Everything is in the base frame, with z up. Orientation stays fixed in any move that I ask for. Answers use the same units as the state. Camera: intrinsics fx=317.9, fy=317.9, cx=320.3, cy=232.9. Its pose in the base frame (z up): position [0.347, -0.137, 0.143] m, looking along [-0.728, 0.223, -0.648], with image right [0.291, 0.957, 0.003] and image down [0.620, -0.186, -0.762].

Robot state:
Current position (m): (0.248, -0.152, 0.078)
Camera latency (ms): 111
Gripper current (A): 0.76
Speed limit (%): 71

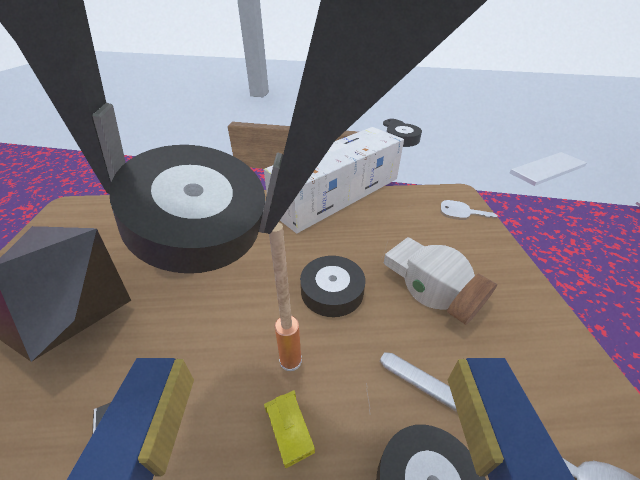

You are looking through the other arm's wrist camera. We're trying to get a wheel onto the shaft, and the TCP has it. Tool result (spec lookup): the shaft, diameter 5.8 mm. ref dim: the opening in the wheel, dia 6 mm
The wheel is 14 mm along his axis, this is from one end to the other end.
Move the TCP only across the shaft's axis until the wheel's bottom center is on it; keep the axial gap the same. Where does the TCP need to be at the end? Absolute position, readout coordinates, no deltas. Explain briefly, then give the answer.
Now at (0.248, -0.152, 0.078)
Move by (0.001, 0.028, 0.000)
x: 0.248 + 0.001 = 0.249
y: -0.152 + 0.028 = -0.124
z: 0.078 + 0.000 = 0.078
Final answer: (0.249, -0.124, 0.078)
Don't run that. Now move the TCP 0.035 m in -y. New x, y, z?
(0.248, -0.187, 0.078)
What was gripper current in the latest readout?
0.76 A
